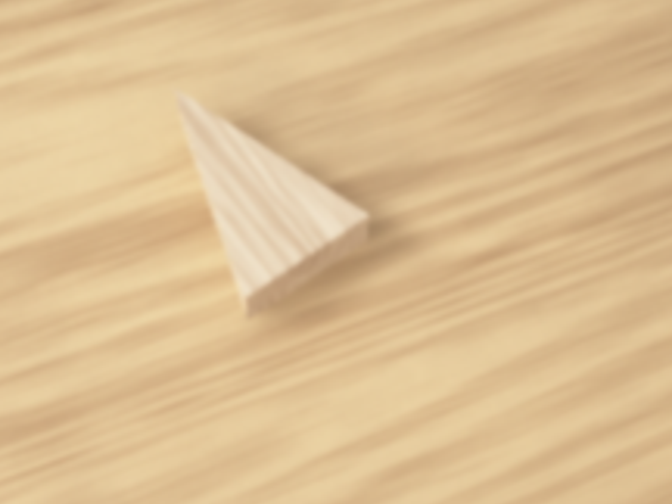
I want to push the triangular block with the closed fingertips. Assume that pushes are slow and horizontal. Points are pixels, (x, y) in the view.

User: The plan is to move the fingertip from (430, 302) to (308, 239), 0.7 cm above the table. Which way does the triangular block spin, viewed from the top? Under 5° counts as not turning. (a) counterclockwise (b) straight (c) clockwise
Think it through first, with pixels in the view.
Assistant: In the view, it goes mostly left.
The center of mass is at (261, 210).
The push's line passes through the center of mass.
Pushing left, through the center of mass, slides it with almost no turn.
Answer: b
